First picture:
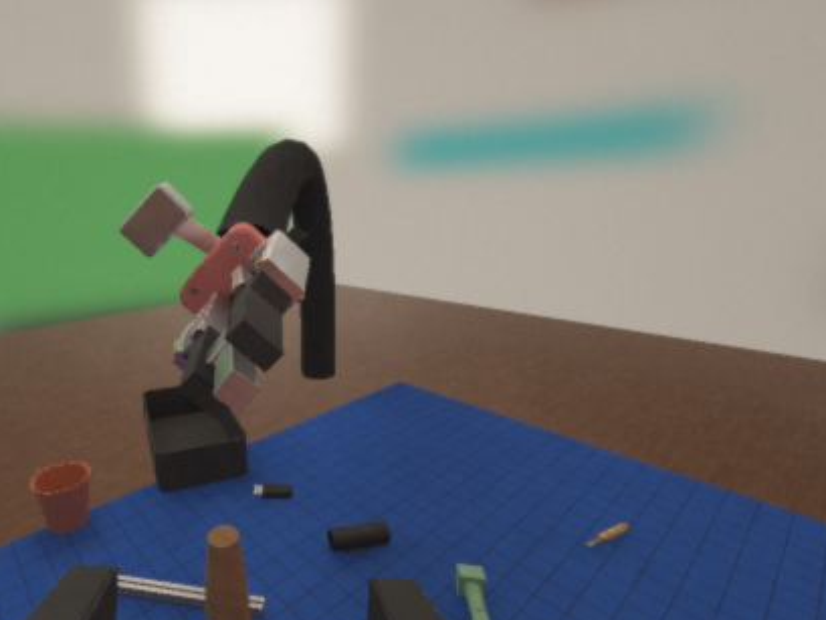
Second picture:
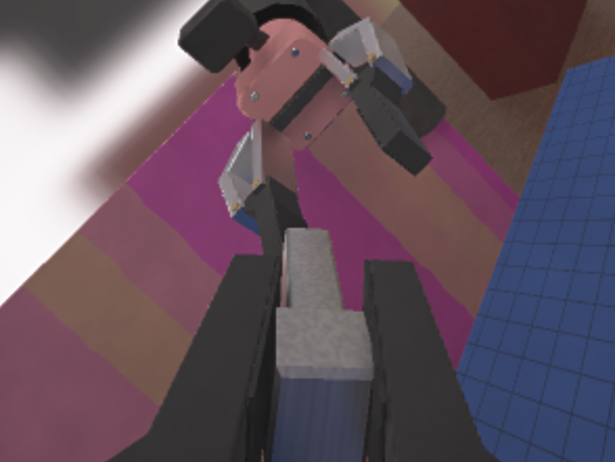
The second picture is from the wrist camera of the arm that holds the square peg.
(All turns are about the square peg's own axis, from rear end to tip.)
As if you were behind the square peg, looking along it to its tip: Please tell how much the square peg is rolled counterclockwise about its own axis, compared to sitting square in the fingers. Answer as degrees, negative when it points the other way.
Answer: -5

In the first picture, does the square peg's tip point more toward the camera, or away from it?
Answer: Toward
